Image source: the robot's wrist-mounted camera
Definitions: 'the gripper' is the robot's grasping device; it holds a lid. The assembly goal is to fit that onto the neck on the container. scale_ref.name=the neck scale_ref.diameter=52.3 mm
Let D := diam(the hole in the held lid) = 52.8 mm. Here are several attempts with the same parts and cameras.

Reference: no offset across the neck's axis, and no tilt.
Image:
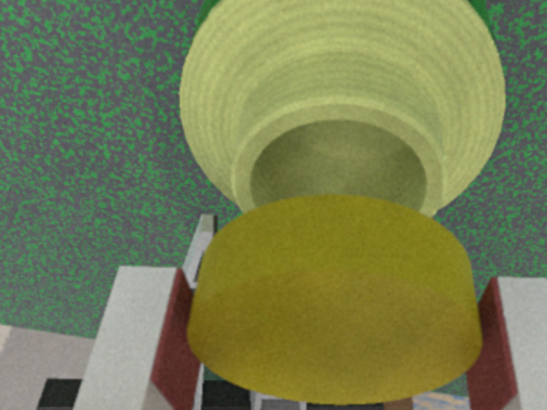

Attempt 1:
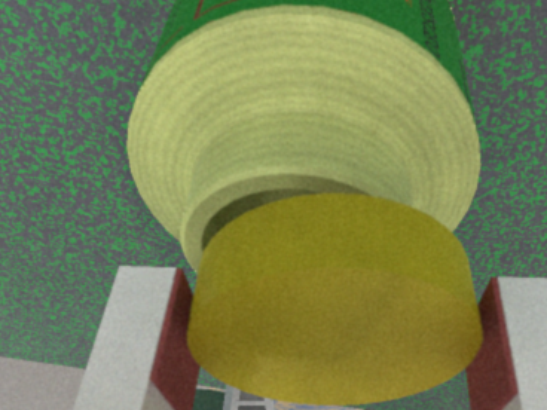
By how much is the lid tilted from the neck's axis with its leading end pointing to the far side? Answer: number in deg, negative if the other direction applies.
0

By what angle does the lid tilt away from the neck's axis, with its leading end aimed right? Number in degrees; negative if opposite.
-2

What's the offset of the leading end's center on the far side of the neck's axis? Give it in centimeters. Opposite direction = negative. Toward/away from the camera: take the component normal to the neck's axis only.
-0.08

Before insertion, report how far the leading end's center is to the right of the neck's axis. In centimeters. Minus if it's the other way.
0.80
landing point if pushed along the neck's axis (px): (333, 259)
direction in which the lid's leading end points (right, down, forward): [0.01, -0.85, 0.53]
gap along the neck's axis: 0.79 cm

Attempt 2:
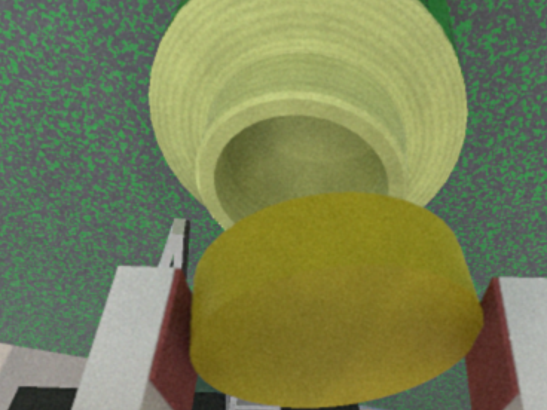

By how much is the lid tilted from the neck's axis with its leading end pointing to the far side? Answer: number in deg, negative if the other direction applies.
-2

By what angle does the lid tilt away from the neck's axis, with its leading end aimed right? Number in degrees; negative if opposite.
-9

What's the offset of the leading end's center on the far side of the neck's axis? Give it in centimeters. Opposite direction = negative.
0.09

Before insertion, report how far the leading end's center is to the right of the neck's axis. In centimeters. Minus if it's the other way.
0.81
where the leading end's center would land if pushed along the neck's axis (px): (333, 199)
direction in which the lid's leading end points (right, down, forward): [-0.10, -0.84, 0.54]
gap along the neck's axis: 2.82 cm

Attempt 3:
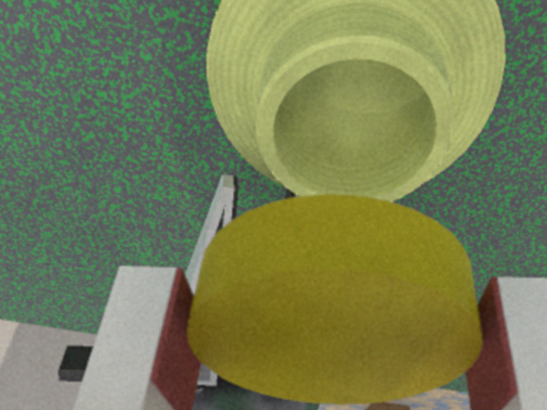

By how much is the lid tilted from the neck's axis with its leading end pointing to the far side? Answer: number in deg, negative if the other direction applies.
-3

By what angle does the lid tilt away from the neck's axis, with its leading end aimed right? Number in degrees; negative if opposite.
1

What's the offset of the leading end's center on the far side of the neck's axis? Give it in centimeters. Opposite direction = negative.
0.28

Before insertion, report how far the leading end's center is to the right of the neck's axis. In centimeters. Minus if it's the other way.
-0.48
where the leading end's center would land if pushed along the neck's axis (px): (336, 148)
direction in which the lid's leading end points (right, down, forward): [0.04, -0.85, 0.52]
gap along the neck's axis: 4.73 cm

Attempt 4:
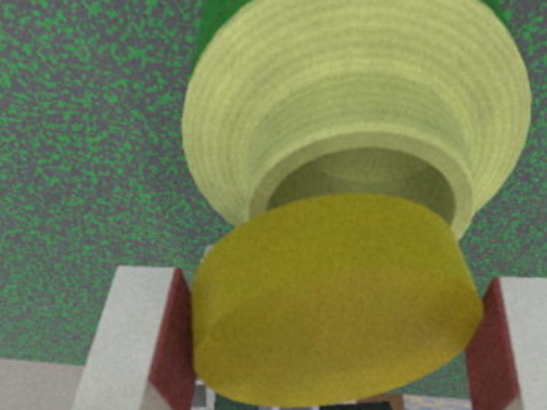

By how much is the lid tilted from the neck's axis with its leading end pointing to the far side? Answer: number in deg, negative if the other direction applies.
-1

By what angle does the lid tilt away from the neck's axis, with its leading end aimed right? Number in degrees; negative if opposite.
-8

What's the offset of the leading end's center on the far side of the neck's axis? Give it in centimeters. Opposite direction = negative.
0.17

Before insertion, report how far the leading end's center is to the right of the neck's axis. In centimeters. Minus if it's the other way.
-0.80
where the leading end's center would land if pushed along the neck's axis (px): (325, 230)
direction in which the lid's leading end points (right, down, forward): [-0.16, -0.84, 0.52]
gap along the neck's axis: 1.62 cm

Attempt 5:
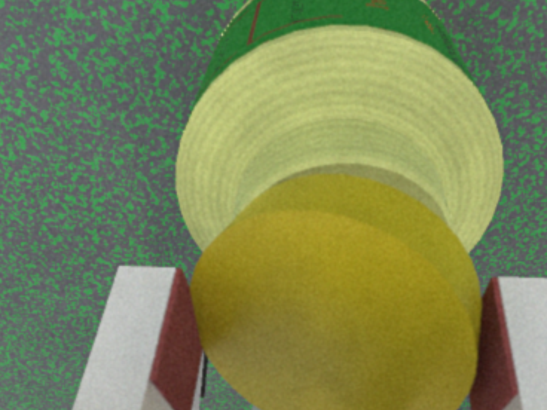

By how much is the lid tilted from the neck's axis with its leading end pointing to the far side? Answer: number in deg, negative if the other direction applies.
11

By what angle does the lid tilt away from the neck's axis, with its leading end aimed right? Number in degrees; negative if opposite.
17

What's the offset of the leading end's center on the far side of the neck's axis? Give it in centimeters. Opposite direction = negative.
0.00

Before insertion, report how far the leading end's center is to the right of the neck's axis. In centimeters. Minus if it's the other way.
0.00
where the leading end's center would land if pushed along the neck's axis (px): (341, 259)
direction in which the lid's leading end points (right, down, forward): [0.31, -0.59, 0.75]
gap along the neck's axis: 1.28 cm

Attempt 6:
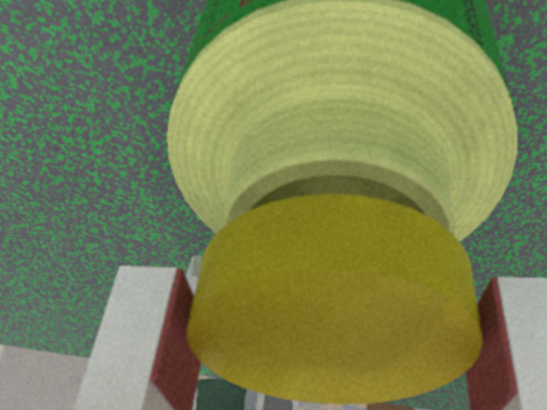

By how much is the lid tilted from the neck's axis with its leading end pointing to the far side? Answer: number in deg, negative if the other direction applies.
0

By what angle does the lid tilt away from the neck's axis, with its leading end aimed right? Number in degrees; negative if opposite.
0

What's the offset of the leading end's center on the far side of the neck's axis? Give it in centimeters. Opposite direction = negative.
-0.02

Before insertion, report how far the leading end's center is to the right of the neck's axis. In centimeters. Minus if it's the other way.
0.00
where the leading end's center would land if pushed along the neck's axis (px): (336, 246)
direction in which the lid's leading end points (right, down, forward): [0.04, -0.85, 0.52]
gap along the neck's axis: 1.16 cm

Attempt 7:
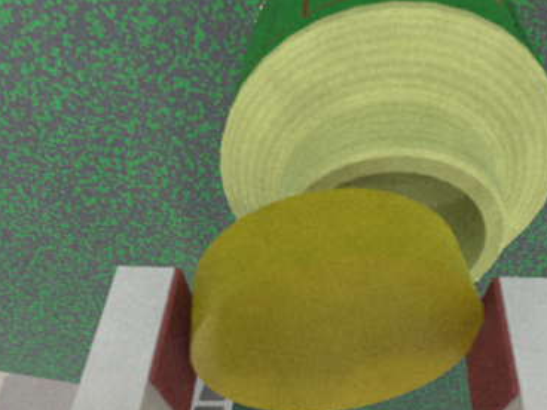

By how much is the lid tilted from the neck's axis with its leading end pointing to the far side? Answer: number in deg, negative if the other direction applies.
-2

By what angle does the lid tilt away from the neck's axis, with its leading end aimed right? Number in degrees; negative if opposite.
-10

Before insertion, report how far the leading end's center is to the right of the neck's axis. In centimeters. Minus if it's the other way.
-1.34
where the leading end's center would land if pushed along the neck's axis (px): (330, 246)
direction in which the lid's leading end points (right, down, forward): [-0.13, -0.81, 0.58]
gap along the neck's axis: 1.28 cm
